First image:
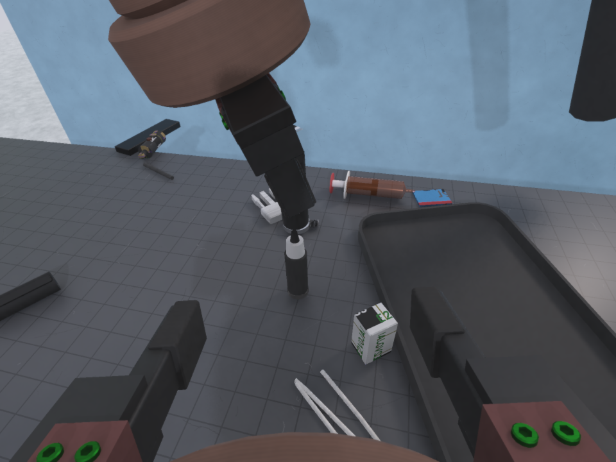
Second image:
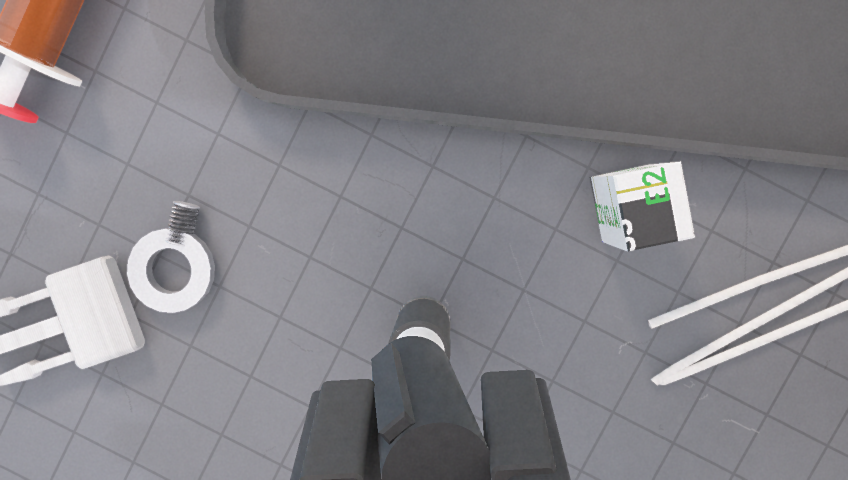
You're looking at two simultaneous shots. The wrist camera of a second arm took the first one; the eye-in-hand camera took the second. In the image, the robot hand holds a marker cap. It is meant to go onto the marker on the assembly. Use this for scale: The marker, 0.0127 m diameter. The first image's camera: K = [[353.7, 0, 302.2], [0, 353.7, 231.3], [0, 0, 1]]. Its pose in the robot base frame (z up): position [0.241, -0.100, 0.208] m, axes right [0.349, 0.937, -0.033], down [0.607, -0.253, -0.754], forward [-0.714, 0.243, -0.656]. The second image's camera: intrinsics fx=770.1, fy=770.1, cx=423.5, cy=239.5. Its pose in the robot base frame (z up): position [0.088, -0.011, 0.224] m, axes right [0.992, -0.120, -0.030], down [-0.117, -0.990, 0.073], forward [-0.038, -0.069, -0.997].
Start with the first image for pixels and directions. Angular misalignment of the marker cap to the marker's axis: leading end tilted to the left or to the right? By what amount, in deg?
right, 2°
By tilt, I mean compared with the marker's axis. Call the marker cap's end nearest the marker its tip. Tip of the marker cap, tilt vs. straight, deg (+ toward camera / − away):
-8°
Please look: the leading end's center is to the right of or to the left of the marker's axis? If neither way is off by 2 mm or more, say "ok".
ok
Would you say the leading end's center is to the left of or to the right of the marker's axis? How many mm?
right, 1.4 mm
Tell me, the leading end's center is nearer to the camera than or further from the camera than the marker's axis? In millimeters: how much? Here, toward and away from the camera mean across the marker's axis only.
further, 0.7 mm
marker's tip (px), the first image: (294, 231)
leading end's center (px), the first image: (295, 220)
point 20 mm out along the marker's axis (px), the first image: (292, 206)
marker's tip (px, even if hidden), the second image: (415, 371)
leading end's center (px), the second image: (411, 374)
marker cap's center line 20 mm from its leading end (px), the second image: (420, 407)
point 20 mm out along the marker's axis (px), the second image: (411, 396)
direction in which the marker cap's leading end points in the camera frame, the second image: [-0.10, -0.13, 0.99]
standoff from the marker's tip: 8.5 mm
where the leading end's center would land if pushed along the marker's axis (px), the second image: (413, 364)
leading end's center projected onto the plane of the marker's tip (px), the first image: (296, 230)
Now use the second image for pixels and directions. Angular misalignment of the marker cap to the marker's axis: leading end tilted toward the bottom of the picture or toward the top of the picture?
up
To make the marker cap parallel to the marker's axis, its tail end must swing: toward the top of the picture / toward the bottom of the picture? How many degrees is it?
up, 3°
